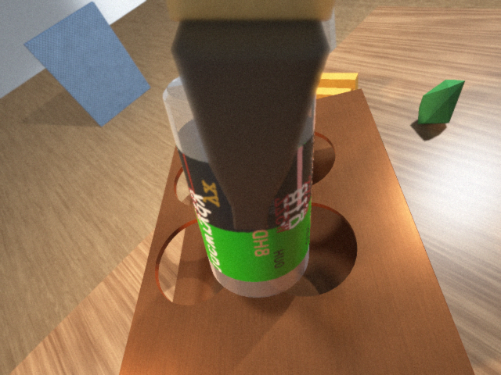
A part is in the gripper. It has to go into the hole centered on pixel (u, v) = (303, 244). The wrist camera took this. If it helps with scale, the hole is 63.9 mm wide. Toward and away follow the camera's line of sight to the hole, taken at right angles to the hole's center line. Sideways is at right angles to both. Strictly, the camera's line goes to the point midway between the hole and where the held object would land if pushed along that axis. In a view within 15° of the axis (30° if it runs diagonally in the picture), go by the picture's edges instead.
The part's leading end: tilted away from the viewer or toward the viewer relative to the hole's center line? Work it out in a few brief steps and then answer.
Leading end at (259, 255)
10 mm back along its center line: (257, 244)
If it were straight, that would be at (254, 248)
The difference has a component of 2.9 px away from the viewer
At about 1.53 px/mm, that's 2.9 / 1.53 = 1.9 mm
Its rear end leans asin(1.9 / 10) = 11° that way, so its leading end points toward the viewer
=> toward
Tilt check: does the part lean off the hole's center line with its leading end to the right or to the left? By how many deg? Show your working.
Leading end at (259, 255)
10 mm back along its center line: (257, 244)
If it were straight, that would be at (254, 248)
The difference has a component of 4.8 px to the right
At about 1.72 px/mm, that's 4.8 / 1.72 = 2.8 mm
Its rear end leans asin(2.8 / 10) = 16° that way, so its leading end points to the left
=> 16° left
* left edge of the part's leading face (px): (215, 268)
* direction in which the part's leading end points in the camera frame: [0.09, 0.80, 0.59]
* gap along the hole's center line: 11.4 mm
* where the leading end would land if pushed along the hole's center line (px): (263, 262)
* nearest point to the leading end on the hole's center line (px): (300, 236)
